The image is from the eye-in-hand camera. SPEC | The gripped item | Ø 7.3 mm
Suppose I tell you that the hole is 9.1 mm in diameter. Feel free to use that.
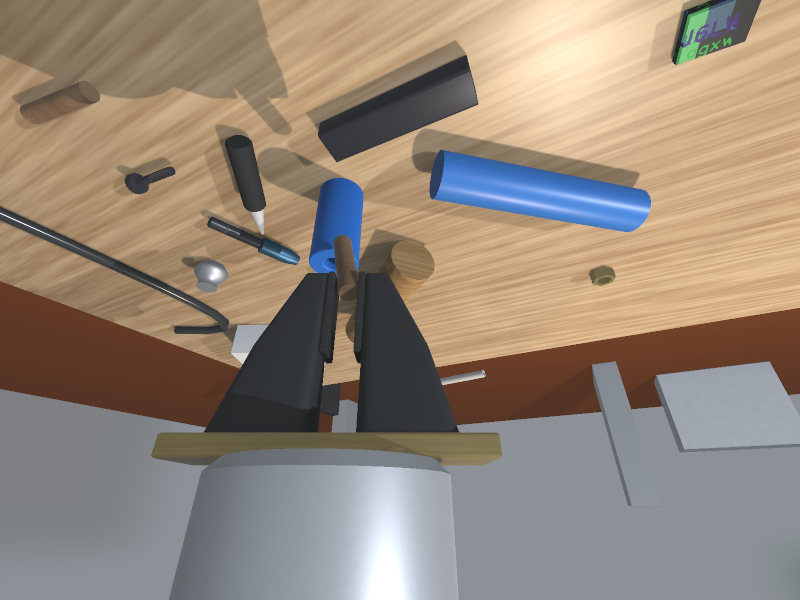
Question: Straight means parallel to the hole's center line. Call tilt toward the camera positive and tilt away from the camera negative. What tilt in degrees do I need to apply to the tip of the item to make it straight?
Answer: +20°
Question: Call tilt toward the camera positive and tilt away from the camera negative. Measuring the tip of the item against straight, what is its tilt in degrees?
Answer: -20°
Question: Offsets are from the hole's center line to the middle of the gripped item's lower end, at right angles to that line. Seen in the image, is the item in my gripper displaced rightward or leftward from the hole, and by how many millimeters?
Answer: Rightward, 2.6 mm
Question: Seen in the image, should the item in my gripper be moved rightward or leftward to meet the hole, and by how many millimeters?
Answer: Leftward, 2.6 mm
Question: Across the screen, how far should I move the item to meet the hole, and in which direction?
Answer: 2.6 mm to the left
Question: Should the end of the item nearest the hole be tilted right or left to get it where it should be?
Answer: right
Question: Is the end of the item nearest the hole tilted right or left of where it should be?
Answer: left
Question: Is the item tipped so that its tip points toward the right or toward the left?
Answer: Its tip points toward the left.
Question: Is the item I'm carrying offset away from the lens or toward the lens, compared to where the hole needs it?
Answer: It's offset toward the lens.
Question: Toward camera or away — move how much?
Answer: 19.9 mm away from the camera.
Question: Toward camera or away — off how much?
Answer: 19.9 mm toward the camera.
